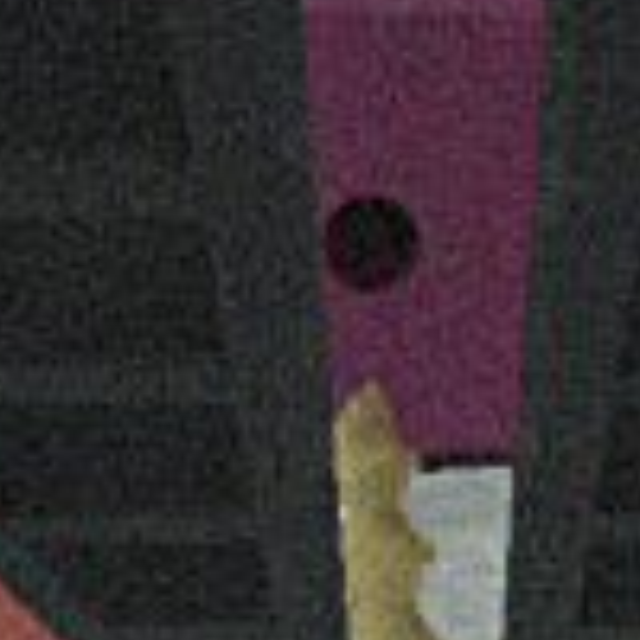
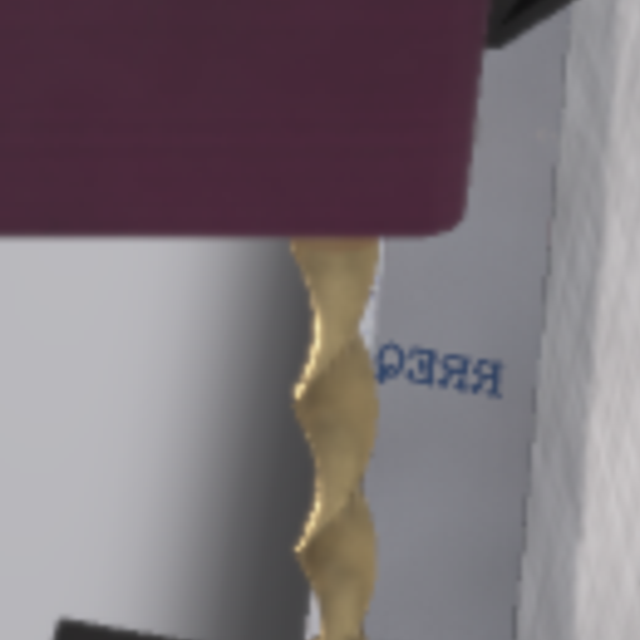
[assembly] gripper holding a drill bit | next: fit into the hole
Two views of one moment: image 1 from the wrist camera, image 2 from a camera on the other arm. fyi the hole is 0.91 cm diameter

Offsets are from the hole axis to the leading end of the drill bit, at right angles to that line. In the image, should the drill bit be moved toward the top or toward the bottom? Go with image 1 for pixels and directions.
Top

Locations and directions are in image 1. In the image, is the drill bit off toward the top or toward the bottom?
Bottom

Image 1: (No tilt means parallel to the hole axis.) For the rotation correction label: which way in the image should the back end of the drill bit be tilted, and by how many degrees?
Left, 3°

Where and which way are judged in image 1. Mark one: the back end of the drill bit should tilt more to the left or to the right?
left

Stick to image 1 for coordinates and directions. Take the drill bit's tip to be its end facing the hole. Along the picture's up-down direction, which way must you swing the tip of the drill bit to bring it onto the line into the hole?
Downward
